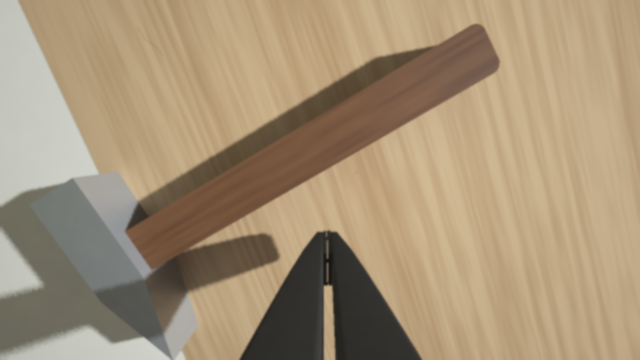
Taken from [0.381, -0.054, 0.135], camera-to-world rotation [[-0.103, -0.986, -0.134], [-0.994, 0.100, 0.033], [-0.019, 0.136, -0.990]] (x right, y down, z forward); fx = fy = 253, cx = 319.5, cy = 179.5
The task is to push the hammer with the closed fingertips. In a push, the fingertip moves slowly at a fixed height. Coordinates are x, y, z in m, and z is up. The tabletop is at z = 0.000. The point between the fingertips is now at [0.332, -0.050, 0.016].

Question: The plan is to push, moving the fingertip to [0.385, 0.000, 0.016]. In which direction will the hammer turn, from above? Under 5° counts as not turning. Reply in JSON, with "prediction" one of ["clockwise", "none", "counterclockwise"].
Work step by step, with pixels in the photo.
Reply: The push goes from [327, 245] to [210, 149].
In the photo, it goes mostly left.
The center of mass is at [143, 241]. Projected to the push's height, it's at [138, 244].
The push's line passes above the center of mass.
Pushing left, above the center of mass, turns it counterclockwise.
Answer: {"prediction": "counterclockwise"}

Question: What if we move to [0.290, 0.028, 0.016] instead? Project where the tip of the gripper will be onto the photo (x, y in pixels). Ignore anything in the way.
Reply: [187, 335]

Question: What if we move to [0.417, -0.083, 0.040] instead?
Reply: [396, 34]
